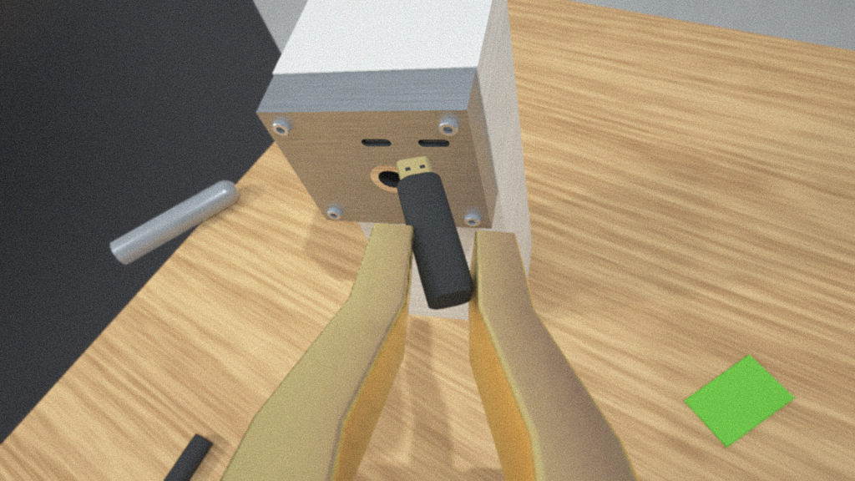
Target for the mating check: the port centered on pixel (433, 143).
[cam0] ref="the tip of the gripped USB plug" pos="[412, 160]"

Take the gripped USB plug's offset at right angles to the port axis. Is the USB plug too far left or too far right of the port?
left
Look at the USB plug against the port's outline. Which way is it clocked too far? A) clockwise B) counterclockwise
A
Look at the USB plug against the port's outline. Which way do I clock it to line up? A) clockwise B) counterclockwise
B
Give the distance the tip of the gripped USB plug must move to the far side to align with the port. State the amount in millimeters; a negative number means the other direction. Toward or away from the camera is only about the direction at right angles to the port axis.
+4.7
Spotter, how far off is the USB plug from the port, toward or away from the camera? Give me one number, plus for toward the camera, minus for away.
+4.7 mm
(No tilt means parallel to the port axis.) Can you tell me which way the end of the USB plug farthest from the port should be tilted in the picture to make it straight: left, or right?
Left
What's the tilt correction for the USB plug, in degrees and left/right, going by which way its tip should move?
25° right
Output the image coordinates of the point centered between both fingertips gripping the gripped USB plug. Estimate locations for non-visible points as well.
[442, 257]
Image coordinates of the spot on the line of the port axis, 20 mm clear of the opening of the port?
[418, 203]
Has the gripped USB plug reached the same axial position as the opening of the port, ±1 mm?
no
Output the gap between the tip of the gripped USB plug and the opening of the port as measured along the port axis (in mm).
11.1
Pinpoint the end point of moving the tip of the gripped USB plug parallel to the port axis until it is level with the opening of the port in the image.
[421, 127]
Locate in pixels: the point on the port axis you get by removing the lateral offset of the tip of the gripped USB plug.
[425, 175]
